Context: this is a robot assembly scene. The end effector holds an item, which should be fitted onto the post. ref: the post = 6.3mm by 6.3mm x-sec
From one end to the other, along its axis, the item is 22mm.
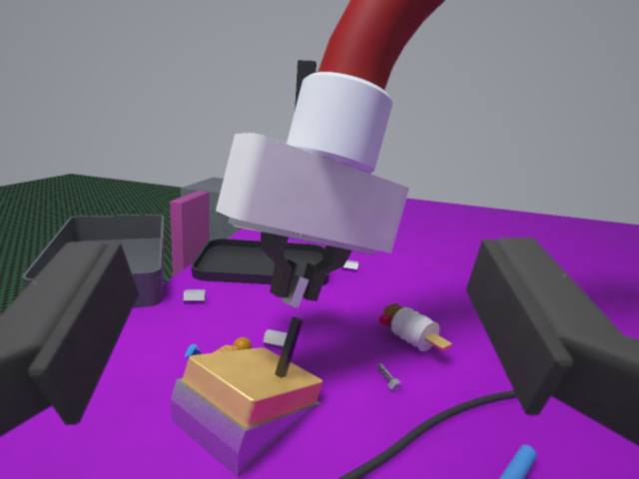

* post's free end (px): (297, 318)
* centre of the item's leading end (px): (290, 304)
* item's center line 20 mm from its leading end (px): (299, 279)
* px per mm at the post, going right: 1.4
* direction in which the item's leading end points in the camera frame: [-0.36, 0.93, -0.11]
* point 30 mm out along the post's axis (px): (310, 278)
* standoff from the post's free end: 5.8 mm
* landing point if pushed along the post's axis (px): (287, 312)
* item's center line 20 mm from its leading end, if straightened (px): (297, 279)
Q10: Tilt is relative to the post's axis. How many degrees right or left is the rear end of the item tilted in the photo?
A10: 4° right.
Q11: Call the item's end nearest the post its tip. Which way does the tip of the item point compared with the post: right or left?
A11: Left
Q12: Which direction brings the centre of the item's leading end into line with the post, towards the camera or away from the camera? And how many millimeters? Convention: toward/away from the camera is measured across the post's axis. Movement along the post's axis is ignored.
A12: Hard to tell from this view: probably between 15.0 mm towards and 1.0 mm towards. A closer look or another angle would help.
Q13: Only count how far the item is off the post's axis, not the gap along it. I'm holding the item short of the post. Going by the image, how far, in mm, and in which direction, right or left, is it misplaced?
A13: 8.4 mm, left
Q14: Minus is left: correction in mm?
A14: 8.4 mm
